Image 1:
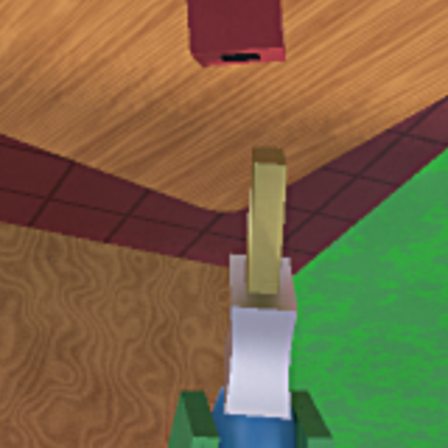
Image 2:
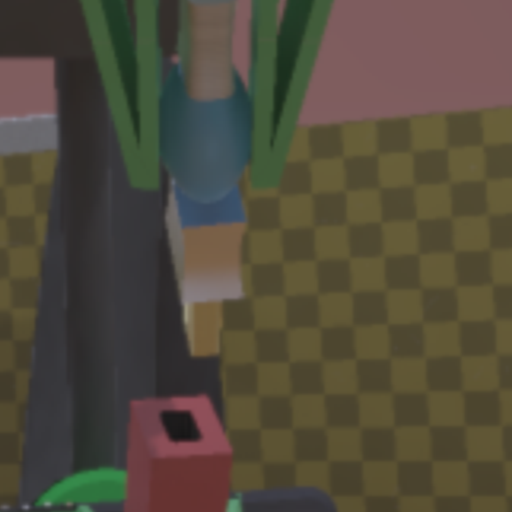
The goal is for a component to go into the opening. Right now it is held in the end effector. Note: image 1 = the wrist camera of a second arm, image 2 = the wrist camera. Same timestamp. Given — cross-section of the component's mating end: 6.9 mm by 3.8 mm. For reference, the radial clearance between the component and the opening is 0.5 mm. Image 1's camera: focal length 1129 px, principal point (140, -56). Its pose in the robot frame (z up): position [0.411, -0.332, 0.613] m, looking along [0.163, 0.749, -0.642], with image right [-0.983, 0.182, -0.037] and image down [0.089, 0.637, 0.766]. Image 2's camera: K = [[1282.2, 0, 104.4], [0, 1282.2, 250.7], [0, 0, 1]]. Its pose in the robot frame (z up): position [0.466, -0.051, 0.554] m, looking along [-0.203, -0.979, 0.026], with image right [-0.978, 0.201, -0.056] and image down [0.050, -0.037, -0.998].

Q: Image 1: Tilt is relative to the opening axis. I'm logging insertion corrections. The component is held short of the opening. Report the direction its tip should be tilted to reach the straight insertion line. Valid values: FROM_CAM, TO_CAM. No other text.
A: FROM_CAM
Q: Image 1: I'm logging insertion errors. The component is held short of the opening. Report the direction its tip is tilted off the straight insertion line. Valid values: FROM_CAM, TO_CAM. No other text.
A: TO_CAM
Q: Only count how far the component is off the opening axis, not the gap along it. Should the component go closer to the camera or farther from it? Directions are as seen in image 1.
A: Farther
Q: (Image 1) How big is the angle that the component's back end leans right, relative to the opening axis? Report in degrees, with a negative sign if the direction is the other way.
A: -7
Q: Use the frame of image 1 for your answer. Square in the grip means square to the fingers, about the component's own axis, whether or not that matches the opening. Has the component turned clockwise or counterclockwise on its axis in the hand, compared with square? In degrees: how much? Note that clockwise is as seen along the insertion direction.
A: 8° counterclockwise
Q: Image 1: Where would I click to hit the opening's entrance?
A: (240, 57)
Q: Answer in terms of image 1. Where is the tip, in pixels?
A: (269, 155)
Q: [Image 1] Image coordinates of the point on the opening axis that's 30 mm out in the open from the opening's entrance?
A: (258, 316)
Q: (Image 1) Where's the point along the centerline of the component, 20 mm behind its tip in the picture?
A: (259, 318)
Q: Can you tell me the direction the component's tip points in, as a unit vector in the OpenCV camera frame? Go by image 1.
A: [0.05, -0.99, -0.12]
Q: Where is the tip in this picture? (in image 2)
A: (201, 336)
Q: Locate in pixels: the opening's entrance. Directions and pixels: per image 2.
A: (180, 425)
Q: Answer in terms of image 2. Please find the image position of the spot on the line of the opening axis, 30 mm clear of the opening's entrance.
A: (196, 221)
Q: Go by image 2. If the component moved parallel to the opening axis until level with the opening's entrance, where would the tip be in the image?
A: (195, 413)
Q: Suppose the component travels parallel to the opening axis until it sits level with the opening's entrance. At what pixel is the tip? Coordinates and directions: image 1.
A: (261, 53)
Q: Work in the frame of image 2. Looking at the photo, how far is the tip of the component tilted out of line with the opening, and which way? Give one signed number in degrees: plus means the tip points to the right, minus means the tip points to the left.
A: 3°
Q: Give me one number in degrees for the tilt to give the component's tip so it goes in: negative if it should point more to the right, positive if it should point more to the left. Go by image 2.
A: +3°
